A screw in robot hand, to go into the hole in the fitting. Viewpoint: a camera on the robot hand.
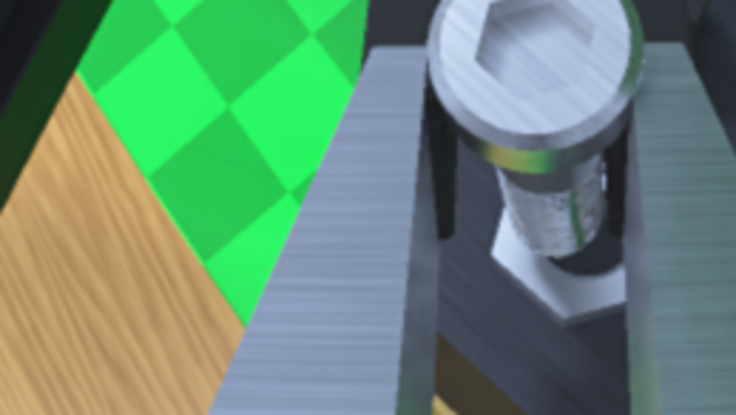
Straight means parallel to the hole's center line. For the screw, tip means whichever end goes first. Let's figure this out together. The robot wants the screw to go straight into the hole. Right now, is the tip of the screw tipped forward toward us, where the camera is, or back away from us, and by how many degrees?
Back away from us, 10 degrees.
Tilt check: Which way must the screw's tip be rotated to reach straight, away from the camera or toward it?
The tip must be rotated 10° toward the camera.
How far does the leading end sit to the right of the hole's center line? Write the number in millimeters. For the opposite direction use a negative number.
-4.1
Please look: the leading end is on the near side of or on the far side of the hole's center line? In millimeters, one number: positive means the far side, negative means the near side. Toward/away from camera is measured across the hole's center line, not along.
-1.3
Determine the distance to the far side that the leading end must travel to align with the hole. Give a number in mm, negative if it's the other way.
1.3
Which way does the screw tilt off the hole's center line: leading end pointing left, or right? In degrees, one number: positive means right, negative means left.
1
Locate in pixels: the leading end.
[555, 212]
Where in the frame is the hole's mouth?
[586, 228]
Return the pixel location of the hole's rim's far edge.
[587, 184]
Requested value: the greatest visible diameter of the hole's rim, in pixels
98 px
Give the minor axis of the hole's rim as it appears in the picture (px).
89 px
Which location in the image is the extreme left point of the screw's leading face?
[509, 210]
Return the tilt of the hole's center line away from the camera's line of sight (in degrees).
22 degrees
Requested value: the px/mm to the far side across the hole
7.0
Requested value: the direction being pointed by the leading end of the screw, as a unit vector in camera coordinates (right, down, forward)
[0.08, 0.42, 0.90]
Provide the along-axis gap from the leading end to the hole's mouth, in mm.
8.6 mm
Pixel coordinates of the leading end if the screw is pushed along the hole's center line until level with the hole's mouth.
[555, 236]
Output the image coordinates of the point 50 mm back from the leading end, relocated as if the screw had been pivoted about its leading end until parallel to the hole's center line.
[556, 11]
